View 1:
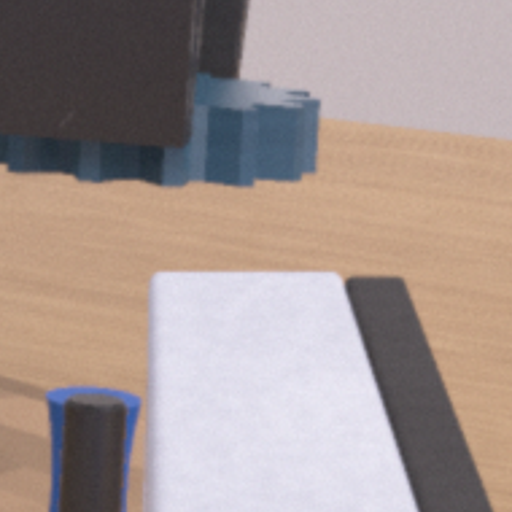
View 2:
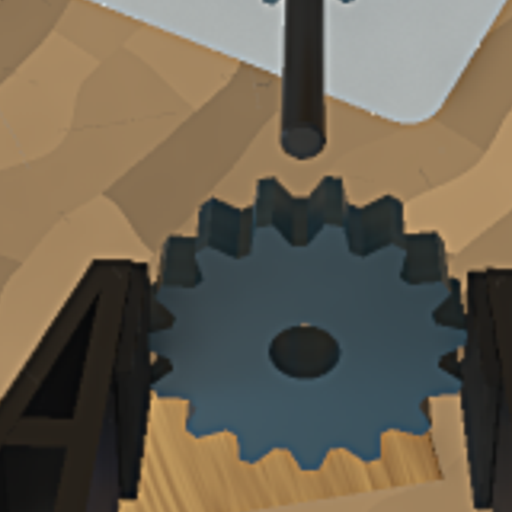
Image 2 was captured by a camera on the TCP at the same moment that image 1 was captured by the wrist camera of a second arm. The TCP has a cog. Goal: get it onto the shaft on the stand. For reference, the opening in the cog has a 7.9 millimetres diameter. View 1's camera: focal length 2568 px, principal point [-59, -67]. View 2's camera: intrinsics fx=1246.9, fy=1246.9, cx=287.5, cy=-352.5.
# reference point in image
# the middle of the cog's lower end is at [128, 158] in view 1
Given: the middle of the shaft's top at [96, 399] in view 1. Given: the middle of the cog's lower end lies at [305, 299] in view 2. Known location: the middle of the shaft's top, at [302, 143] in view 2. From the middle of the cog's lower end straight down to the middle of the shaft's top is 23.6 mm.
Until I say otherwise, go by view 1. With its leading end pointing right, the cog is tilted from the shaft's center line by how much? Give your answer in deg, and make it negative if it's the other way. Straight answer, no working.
0
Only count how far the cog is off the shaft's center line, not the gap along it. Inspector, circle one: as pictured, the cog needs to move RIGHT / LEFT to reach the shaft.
Left
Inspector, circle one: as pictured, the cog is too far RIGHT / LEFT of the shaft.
Right
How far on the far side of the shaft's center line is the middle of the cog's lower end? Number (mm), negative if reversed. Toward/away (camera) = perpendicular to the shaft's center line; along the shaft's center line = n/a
0
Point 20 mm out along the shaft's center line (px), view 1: [107, 195]
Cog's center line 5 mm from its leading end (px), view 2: [304, 336]
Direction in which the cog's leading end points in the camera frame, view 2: [0.02, -0.33, 0.94]
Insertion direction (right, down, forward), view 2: [0.02, -0.33, 0.94]
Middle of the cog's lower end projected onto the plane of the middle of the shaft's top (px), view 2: [306, 154]
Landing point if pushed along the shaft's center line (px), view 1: [115, 399]
